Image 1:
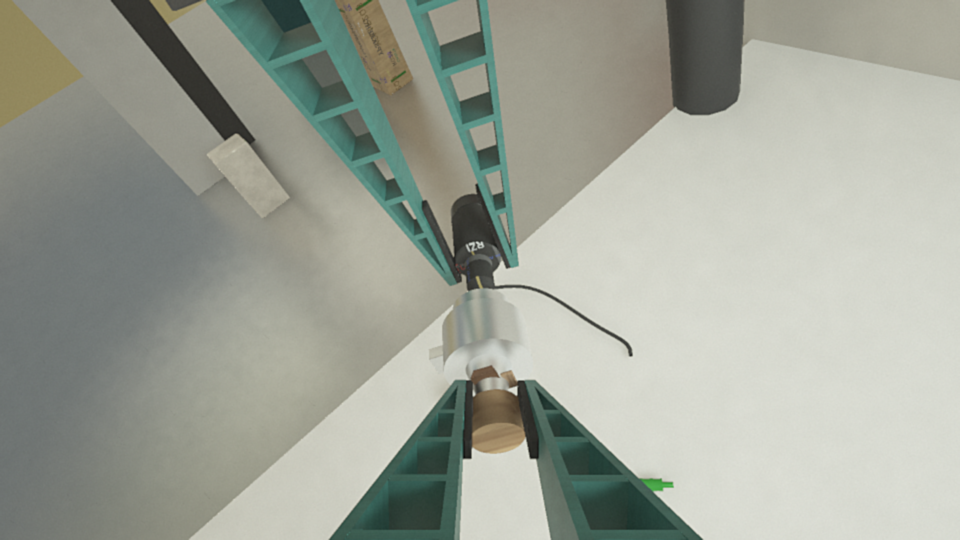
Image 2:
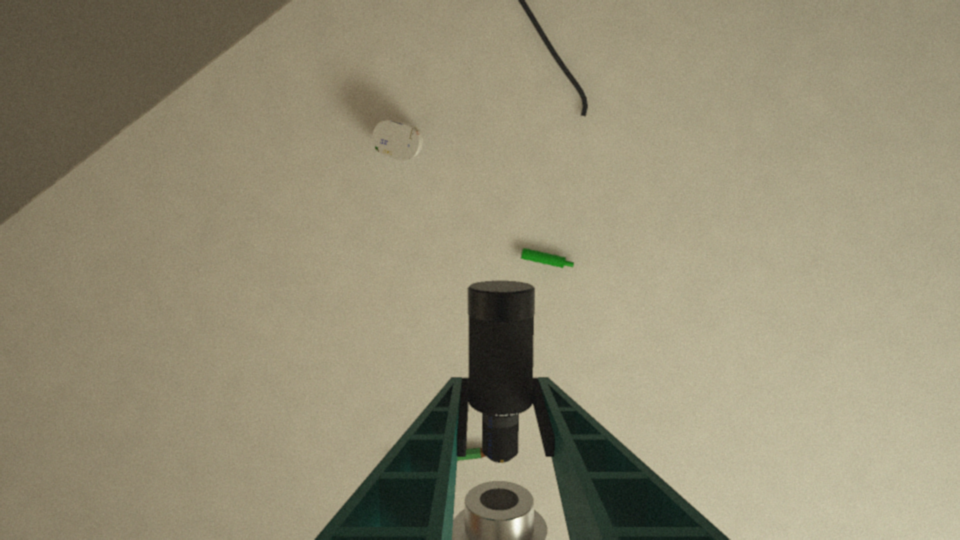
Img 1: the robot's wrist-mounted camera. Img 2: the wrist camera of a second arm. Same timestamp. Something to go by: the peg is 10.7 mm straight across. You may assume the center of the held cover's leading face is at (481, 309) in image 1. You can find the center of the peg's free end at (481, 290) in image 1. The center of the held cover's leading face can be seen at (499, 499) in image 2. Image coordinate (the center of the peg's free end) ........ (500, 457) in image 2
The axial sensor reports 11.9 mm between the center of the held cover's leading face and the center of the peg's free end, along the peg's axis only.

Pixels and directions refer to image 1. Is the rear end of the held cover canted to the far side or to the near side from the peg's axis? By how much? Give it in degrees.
0°
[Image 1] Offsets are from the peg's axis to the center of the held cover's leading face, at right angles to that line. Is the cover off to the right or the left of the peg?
It's off to the left.
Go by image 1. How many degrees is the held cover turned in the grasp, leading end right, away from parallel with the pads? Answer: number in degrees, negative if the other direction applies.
-5
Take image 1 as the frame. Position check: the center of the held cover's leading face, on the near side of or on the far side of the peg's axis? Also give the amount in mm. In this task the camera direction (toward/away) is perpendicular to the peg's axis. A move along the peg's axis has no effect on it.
2.1 mm to the near side
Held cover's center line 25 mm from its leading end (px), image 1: (488, 364)
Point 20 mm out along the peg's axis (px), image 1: (485, 329)
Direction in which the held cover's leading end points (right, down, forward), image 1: [-0.09, -0.66, 0.75]
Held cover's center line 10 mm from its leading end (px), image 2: (499, 530)
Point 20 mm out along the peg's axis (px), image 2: (499, 519)
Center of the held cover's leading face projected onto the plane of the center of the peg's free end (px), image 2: (499, 460)
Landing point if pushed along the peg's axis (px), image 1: (478, 286)
